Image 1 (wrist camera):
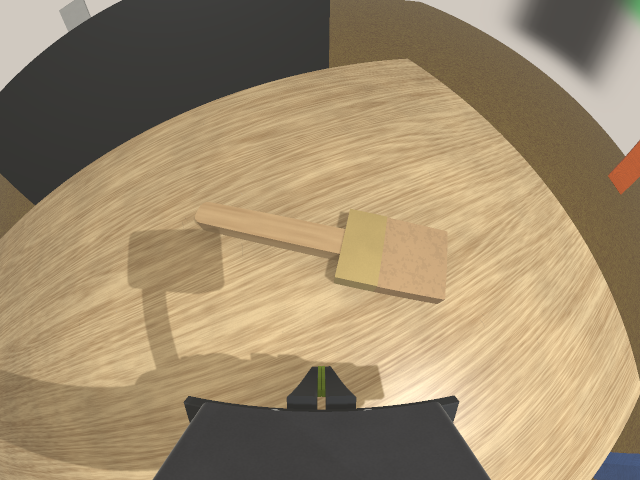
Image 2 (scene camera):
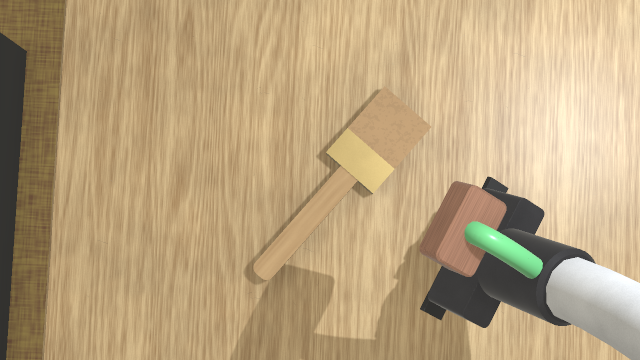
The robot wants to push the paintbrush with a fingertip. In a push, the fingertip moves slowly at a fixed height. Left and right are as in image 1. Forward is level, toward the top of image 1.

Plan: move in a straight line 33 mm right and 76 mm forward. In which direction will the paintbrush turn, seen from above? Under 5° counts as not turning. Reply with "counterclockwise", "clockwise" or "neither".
counterclockwise

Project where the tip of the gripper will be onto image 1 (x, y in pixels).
[371, 246]

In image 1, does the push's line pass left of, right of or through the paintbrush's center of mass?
Right of it

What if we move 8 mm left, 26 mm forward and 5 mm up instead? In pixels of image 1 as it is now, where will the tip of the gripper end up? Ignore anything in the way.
[307, 323]

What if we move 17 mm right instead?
[351, 368]

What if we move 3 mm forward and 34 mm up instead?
[321, 364]

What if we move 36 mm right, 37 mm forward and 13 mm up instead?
[386, 299]
